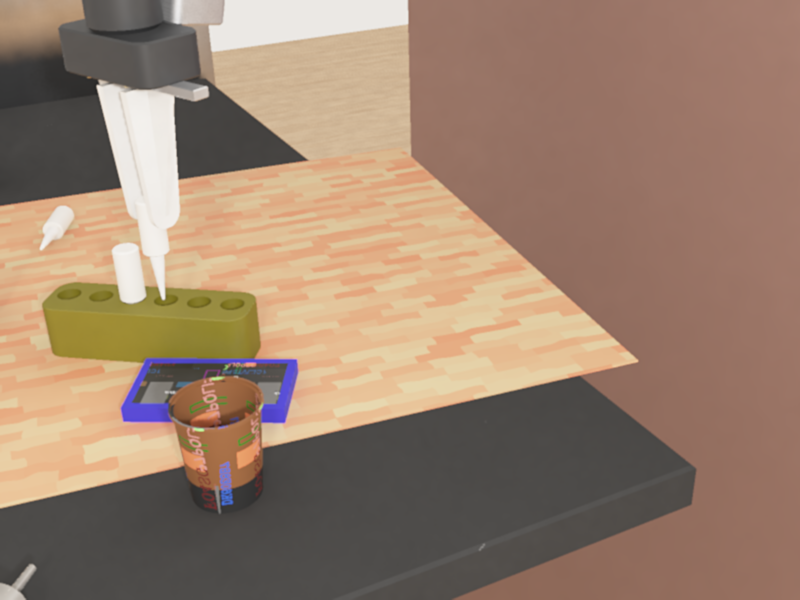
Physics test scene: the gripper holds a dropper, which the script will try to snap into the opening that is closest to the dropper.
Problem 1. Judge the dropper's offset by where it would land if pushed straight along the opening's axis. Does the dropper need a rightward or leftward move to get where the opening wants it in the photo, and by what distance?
Rightward, 1.4 mm
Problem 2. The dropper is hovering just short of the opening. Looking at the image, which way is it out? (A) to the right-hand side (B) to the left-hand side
B
